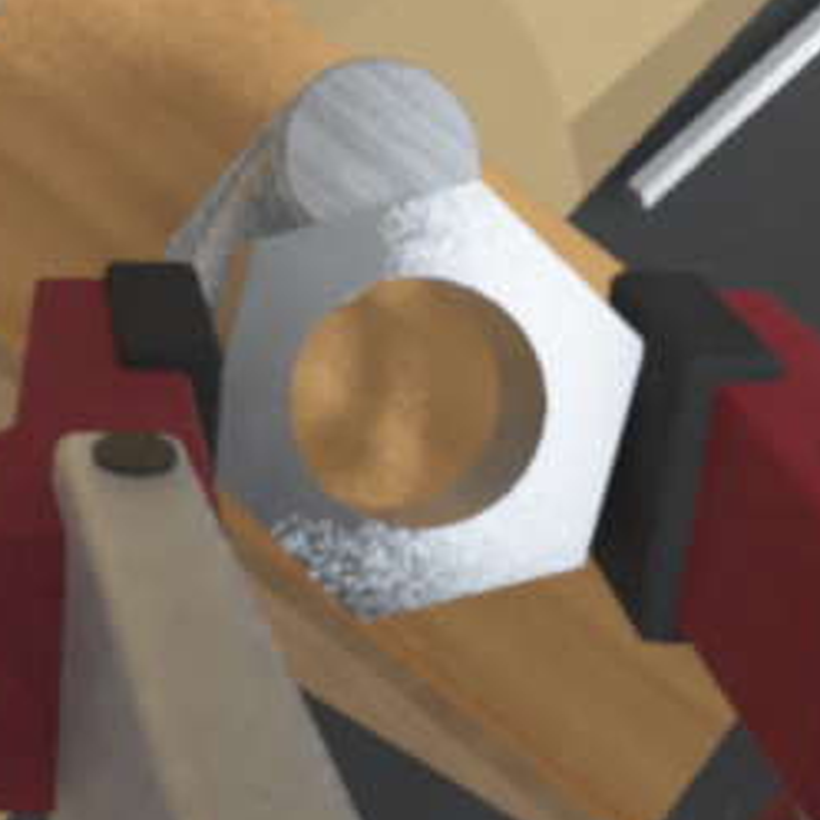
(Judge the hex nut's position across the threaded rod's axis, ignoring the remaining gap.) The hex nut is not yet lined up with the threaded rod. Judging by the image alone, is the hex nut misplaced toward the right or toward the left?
Toward the left
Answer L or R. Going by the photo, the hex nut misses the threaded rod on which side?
L
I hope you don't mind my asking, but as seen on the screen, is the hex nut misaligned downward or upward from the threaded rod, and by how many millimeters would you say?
Downward, 18.6 mm
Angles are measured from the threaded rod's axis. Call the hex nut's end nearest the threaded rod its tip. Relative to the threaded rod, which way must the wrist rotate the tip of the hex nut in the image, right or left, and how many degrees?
Left, 5 degrees
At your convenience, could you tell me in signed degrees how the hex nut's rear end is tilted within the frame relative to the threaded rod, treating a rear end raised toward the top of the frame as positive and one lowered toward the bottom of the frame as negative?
-10°
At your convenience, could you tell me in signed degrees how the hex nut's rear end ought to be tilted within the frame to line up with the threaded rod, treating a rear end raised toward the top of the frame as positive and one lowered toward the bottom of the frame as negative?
+10°
